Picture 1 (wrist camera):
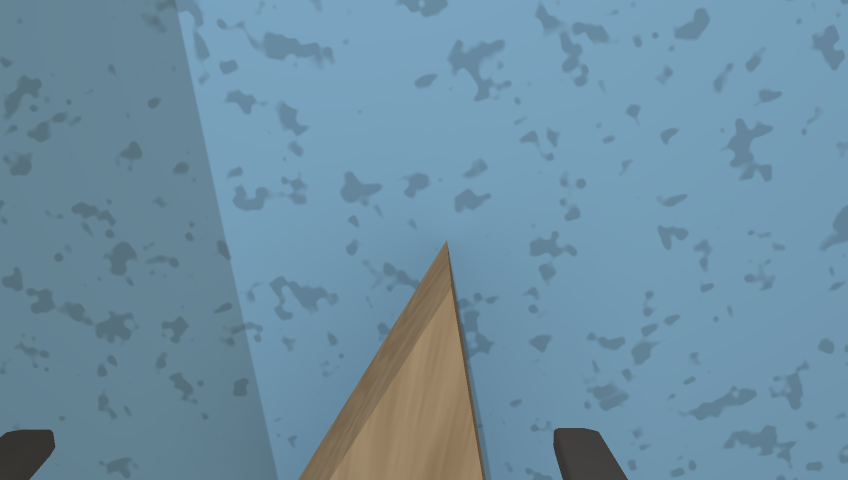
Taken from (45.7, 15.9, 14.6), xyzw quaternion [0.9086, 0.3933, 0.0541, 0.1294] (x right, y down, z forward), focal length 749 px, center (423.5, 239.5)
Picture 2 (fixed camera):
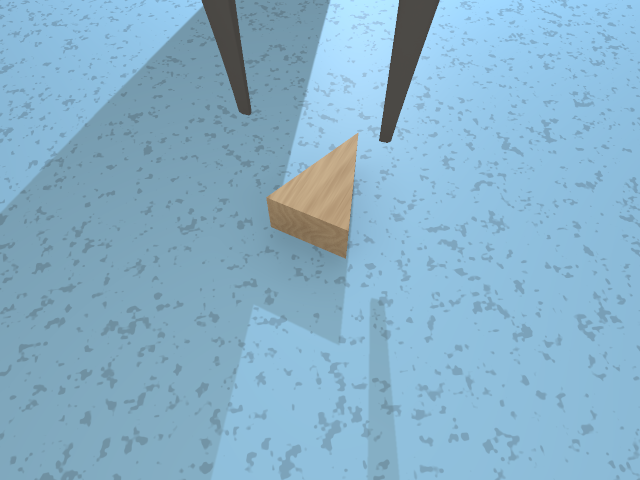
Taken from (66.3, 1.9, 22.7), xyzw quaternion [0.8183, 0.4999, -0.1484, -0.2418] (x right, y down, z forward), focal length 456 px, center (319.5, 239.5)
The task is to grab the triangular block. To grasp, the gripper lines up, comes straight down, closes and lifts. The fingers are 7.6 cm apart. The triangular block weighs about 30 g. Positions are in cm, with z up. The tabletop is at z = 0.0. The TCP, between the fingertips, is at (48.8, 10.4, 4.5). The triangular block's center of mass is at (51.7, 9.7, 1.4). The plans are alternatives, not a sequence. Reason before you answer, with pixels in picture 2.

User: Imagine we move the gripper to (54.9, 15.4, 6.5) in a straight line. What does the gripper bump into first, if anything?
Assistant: Path of the gripper's tip: (313, 126) to (458, 140)
Height above the table: 4.5 cm to 6.5 cm
Nothing is in the way.
Answer: Nothing

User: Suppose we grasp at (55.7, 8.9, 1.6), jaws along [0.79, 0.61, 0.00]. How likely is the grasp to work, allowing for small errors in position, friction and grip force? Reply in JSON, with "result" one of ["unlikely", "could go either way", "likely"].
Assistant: Open fingertips: (283, 230) and (413, 281)
Their height above the table: 1.6 cm
Way in: clear.
Between the pads: nothing. They close 0.5 cm to the side of it.
Answer: {"result": "unlikely"}

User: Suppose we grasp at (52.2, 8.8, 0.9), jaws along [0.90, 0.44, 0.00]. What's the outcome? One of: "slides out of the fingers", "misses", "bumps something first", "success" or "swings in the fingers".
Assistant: Open fingertips: (266, 186) and (369, 248)
Their height above the table: 0.9 cm
Way in: clear.
The fingers overlap it by 2.0 cm from their tips.
Width at the pads: 4.1 cm
Once gripped, the pads press on it about 20° from head-on.
Weight: about 30 g
Center of mass: (325, 200), 1.0 cm horizontally from the middle of where it's gripped
The pads can hold that.
Answer: success
